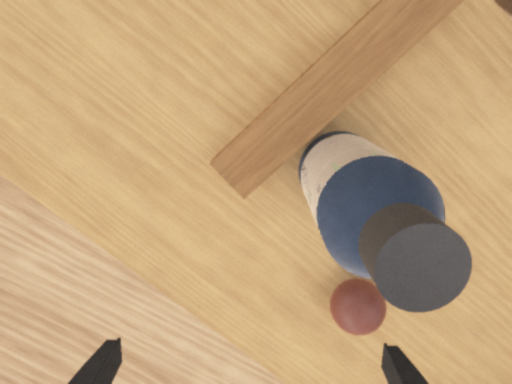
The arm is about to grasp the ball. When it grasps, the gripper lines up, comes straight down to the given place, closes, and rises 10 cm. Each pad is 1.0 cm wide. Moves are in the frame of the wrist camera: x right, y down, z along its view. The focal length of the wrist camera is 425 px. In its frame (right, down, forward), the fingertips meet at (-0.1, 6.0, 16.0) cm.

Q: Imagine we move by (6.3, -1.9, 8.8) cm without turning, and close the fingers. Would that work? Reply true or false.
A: false

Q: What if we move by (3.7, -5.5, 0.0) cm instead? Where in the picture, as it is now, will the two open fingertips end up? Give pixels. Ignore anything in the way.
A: (219, 202) and (479, 208)

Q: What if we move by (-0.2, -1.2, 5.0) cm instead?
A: (150, 287) and (349, 291)
